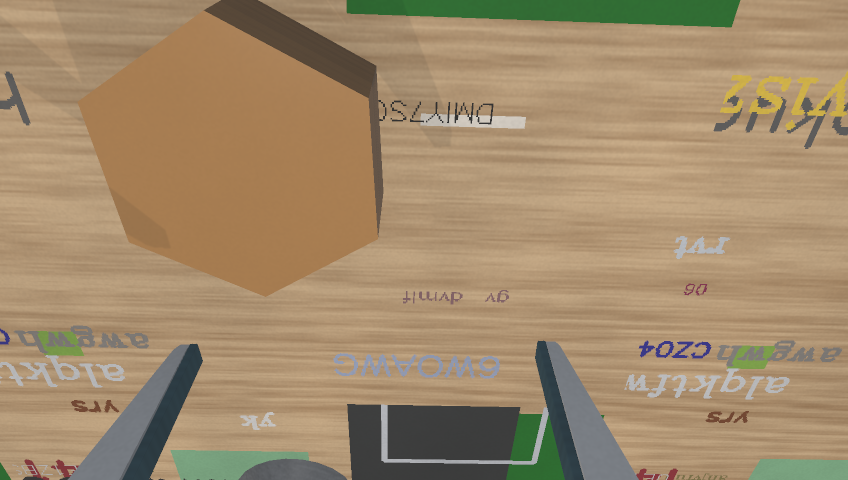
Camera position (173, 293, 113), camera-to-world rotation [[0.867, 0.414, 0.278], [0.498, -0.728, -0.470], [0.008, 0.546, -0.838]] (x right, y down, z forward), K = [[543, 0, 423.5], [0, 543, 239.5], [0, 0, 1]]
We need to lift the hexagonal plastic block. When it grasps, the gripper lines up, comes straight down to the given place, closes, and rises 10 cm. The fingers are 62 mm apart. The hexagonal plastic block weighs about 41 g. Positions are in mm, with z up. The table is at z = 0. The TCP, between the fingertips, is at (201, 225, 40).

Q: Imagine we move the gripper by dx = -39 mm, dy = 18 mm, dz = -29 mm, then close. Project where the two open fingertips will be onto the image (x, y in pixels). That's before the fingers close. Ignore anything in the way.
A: (80, 113) and (400, 111)

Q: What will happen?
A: It's held firmly, and lifts cleanly.

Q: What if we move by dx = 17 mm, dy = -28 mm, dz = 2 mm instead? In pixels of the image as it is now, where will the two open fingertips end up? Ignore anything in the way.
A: (236, 469) and (525, 466)

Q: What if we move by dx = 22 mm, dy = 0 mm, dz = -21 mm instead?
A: (327, 322) and (598, 319)

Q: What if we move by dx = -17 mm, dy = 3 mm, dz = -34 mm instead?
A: (182, 208) and (456, 205)

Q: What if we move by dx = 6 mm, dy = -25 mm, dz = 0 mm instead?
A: (194, 436) and (490, 433)
